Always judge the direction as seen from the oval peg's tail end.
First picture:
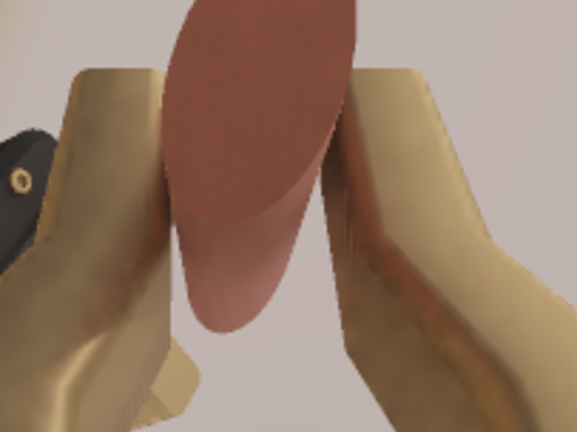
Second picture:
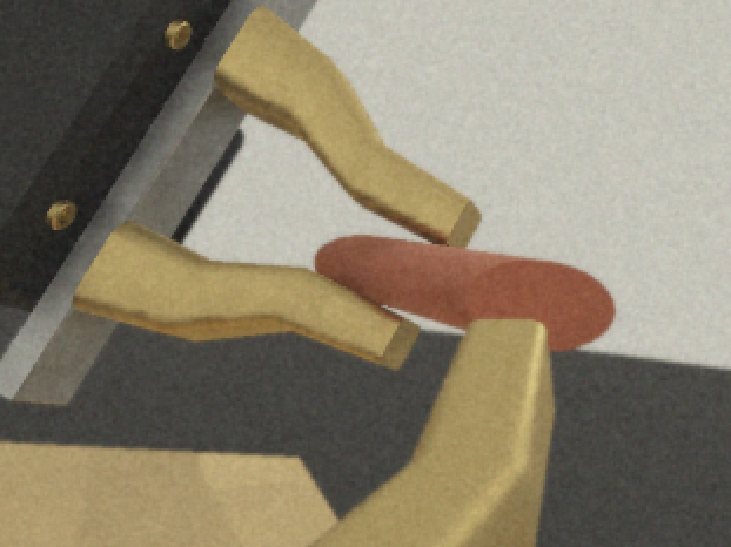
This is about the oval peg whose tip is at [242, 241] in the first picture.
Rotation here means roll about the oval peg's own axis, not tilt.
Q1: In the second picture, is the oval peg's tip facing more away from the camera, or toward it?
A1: Toward
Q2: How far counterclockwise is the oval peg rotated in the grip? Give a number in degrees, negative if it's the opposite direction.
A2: -20
